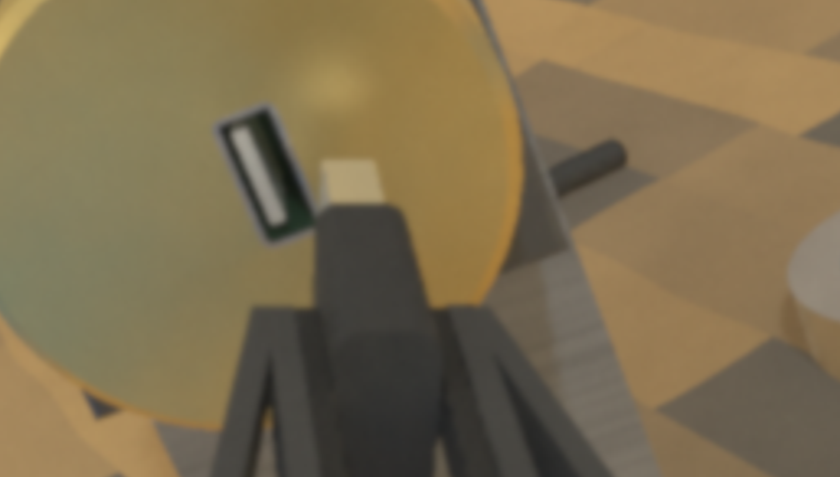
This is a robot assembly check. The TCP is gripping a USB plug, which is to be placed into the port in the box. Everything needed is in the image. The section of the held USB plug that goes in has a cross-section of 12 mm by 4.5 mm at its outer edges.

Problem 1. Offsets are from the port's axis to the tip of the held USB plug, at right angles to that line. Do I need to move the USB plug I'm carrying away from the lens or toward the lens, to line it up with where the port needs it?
I need to move it toward the lens.
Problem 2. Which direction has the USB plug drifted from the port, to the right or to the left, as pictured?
It has drifted to the right.
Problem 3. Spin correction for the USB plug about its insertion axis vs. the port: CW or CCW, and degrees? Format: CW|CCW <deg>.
CCW 23.1
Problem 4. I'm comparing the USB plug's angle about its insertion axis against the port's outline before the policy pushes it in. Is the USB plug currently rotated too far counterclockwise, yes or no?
No.
